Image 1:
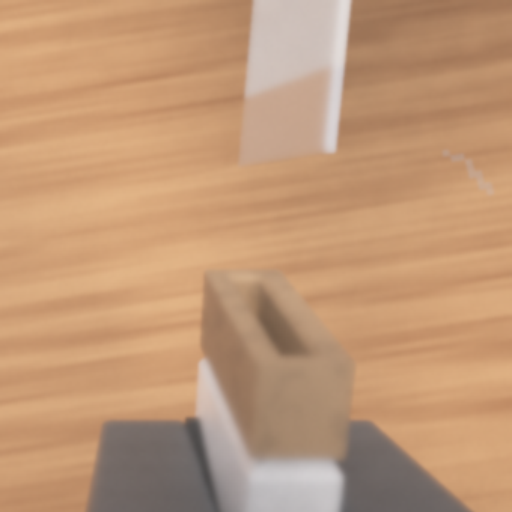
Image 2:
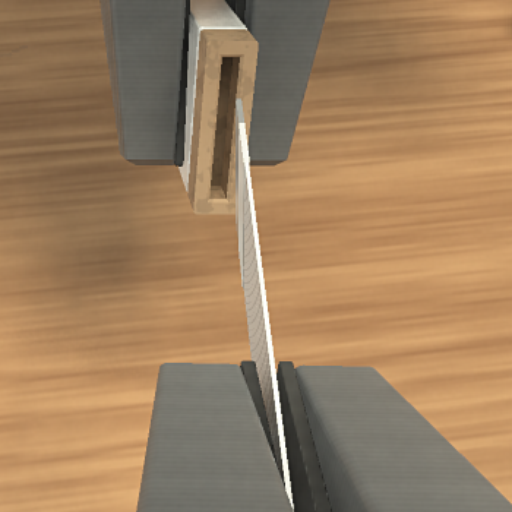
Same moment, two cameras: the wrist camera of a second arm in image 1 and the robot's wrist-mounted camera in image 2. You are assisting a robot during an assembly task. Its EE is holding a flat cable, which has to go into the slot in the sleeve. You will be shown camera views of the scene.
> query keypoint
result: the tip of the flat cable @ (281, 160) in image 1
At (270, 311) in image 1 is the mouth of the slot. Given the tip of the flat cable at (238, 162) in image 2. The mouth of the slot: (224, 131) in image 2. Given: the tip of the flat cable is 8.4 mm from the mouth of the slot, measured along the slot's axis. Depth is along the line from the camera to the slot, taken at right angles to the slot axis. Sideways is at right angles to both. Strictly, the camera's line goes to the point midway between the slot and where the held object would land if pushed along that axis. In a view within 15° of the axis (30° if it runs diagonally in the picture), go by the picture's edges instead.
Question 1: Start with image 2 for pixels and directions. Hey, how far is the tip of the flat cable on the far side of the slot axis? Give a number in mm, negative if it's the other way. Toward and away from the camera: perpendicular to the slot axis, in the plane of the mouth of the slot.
0.3
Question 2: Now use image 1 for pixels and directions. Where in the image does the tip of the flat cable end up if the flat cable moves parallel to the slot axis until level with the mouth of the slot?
(269, 309)
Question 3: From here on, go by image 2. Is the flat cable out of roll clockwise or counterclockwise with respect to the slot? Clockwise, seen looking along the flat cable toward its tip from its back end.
counterclockwise
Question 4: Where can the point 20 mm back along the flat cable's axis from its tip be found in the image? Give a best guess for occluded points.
(255, 306)
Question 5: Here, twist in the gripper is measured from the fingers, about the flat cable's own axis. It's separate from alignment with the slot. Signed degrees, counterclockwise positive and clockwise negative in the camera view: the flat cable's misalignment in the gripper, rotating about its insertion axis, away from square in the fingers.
7.0°
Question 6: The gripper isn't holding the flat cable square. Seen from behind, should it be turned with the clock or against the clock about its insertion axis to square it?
It should be turned with the clock.
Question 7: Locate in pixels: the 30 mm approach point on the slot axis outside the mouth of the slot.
(287, 257)
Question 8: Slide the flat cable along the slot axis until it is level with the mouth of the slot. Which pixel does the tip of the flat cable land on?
(224, 134)
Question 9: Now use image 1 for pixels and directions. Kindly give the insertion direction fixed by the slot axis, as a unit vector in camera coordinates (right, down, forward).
[0.00, 0.94, 0.35]
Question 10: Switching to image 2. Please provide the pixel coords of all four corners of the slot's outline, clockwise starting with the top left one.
(222, 57), (240, 57), (226, 200), (209, 199)
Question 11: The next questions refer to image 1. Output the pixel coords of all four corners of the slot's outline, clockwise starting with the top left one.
(232, 276), (259, 276), (317, 354), (282, 354)
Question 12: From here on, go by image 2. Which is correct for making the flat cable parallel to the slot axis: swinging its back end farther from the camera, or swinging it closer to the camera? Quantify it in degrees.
10.0° closer
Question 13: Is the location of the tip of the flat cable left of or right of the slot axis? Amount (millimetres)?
0.1 mm left
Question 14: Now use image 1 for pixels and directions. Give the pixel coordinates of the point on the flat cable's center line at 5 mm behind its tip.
(290, 64)
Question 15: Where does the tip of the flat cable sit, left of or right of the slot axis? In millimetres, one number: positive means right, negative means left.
-0.1
